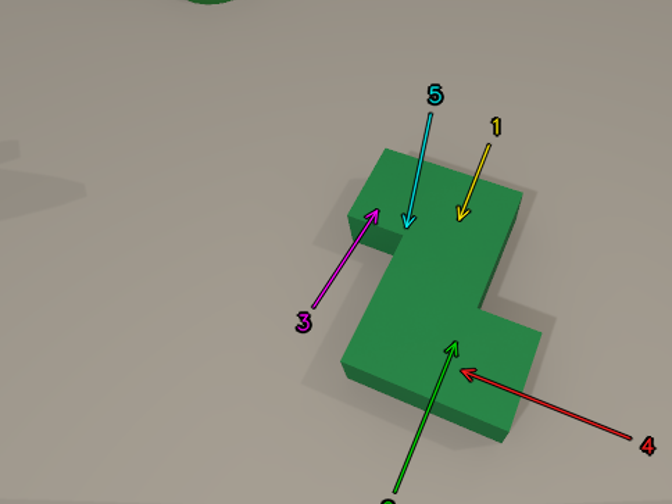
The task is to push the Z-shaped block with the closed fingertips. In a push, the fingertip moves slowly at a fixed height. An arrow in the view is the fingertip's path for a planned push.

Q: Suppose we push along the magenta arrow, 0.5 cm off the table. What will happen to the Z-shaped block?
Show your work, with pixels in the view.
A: The push goes from (313, 307) to (376, 210).
In the view, it goes mostly up.
The center of mass is at (438, 282).
The push's line passes left of the center of mass.
Pushing up, left of the center of mass, turns it clockwise.
Answer: It slides, and turns clockwise by about 20° (seen from above).
